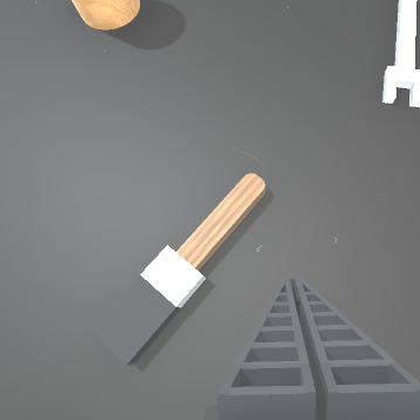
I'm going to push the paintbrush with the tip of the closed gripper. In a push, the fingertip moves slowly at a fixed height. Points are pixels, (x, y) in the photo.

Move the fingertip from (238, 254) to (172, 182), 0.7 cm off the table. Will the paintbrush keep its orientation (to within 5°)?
No.
